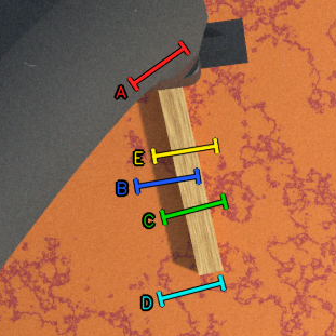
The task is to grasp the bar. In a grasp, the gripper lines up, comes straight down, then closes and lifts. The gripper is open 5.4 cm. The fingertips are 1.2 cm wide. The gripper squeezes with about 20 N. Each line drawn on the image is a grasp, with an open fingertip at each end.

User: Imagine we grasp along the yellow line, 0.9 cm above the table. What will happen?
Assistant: It's held firmly, and lifts cleanly.
